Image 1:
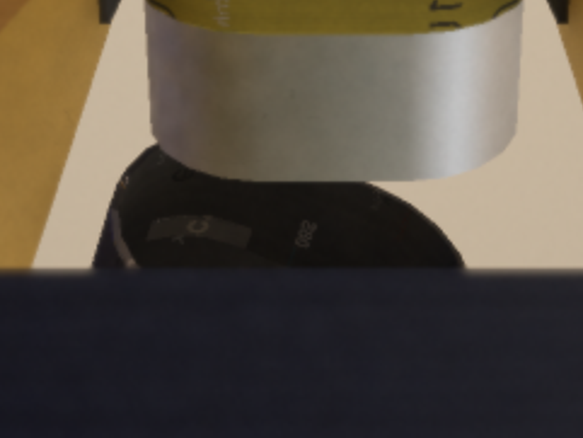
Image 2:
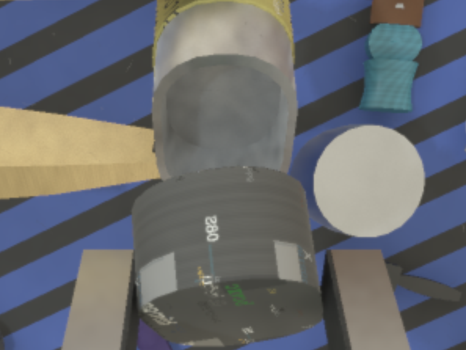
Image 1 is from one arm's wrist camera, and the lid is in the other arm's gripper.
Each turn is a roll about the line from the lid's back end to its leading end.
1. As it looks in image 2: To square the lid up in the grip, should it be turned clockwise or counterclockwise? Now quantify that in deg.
11 degrees clockwise
